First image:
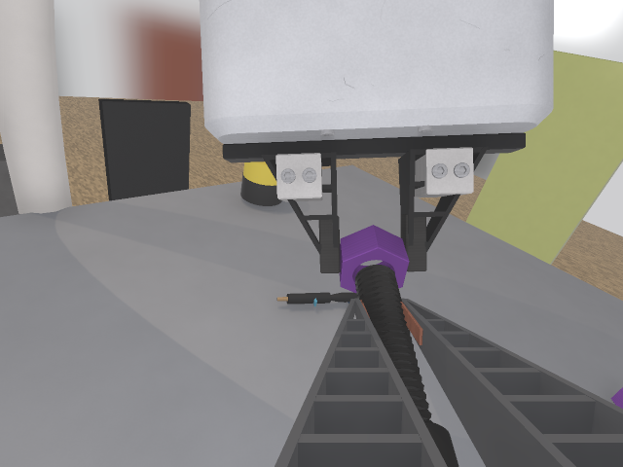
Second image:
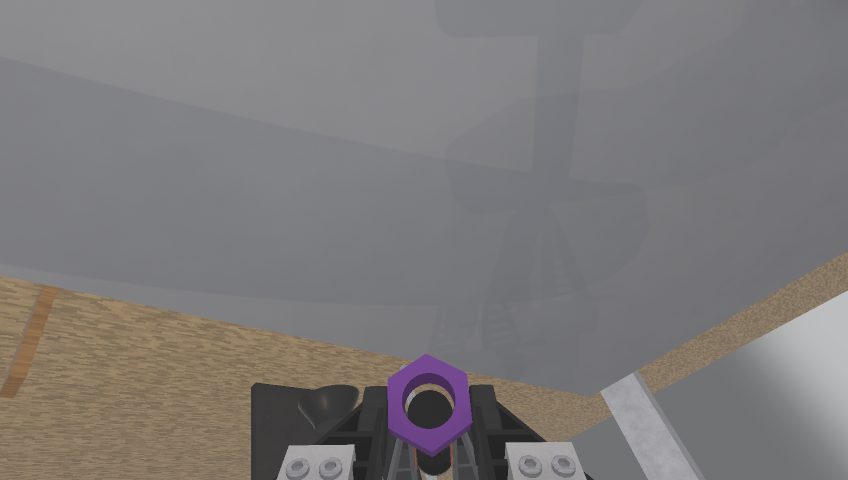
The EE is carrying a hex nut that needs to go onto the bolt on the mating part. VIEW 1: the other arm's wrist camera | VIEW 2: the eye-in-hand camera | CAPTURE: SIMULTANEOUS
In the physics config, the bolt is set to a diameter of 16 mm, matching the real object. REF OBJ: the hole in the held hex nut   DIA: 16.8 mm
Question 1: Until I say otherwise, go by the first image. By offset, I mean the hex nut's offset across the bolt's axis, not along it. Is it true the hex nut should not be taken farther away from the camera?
Yes
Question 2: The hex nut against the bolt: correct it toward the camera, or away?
toward the camera
